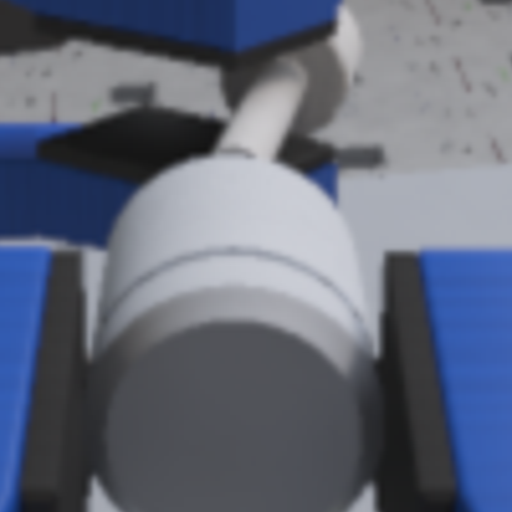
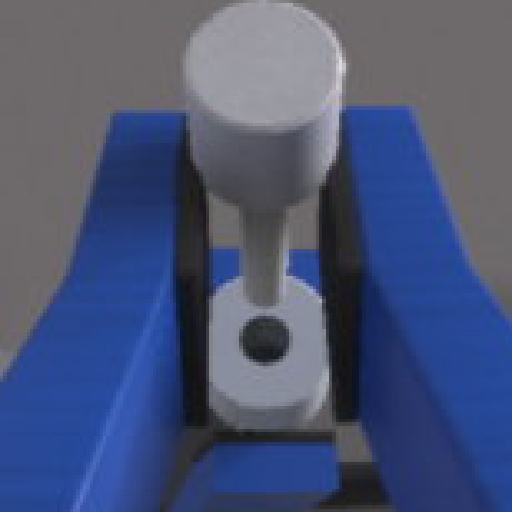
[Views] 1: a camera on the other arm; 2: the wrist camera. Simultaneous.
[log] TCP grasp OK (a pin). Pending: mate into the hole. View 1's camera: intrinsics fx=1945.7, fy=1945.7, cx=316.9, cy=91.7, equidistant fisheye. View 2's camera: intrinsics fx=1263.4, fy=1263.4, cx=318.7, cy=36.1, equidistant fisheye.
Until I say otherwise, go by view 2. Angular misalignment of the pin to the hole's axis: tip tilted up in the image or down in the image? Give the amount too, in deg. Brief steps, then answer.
Tip at [264, 288]
50 mm back along its center line: [263, 64]
If it were straight, that would be at [262, 144]
The difference has a component of 83.1 px up in the image
At about 10.19 px/mm, that's 83.1 / 10.19 = 8.2 mm
Its back end leans asin(8.2 / 50) = 9° that way, so its tip points down in the image
Answer: 9° down
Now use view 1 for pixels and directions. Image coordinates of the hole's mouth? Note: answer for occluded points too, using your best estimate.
[230, 275]
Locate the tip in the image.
[235, 173]
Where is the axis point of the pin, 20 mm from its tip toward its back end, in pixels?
[264, 116]
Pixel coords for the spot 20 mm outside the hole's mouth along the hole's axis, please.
[229, 199]
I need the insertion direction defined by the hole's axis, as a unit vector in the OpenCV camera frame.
[0.05, 0.27, -0.96]
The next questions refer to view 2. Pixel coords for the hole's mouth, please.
[265, 339]
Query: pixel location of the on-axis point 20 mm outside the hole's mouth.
[264, 307]
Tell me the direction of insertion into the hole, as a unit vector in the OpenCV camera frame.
[-0.04, 0.44, 0.90]
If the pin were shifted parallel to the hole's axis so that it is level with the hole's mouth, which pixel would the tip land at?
[265, 335]
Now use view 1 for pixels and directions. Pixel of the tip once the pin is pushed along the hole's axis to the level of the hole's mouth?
[238, 275]
